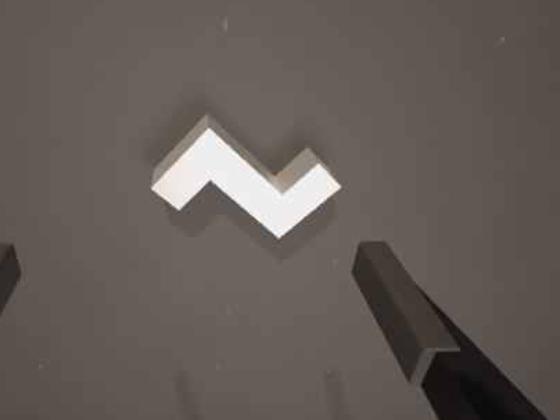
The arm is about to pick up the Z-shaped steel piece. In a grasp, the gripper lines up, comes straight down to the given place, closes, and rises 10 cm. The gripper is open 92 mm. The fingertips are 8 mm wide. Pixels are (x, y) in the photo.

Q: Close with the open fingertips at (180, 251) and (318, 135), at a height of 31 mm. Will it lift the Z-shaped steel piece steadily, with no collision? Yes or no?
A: No
